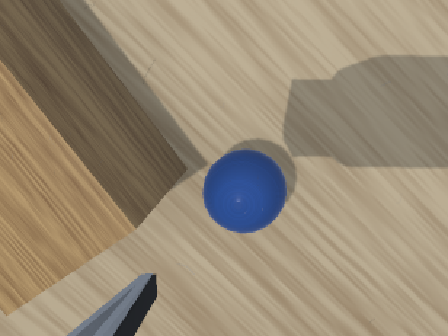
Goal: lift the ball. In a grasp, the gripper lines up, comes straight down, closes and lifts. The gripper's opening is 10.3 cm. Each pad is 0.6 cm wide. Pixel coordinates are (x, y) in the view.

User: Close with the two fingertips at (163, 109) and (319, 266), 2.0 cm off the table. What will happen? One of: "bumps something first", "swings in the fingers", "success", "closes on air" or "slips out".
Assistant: success
